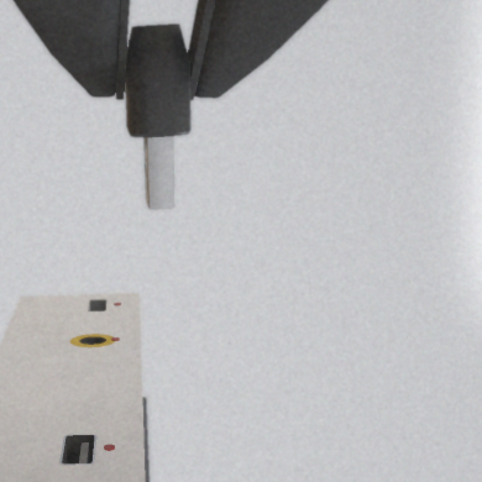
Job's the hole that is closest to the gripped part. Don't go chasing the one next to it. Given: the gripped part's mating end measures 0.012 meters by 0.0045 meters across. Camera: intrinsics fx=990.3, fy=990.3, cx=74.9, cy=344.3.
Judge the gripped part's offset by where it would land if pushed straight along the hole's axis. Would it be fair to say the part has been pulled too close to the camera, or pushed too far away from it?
pushed
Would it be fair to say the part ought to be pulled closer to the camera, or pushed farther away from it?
pulled
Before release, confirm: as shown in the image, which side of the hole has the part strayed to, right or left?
Right
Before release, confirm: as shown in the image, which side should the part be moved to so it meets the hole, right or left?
Left
